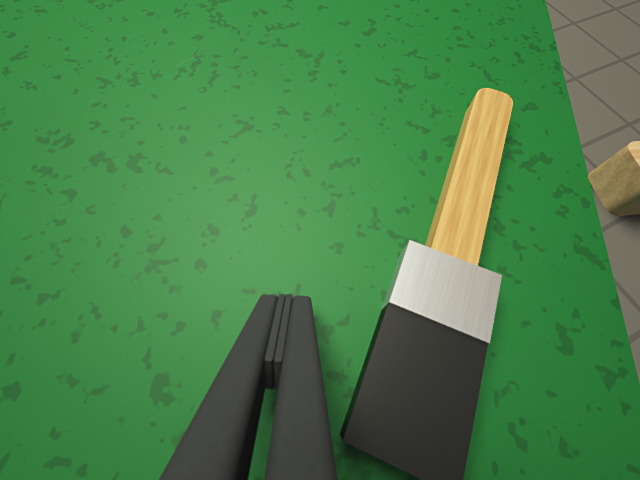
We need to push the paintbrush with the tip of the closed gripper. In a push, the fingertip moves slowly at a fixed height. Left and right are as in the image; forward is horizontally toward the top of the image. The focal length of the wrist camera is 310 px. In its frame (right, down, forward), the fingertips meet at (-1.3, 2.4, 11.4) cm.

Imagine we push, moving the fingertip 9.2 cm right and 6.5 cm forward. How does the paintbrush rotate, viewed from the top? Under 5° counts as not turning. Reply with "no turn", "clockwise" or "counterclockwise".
clockwise

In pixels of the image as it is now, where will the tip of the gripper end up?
(491, 167)

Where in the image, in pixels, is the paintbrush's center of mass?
(448, 259)
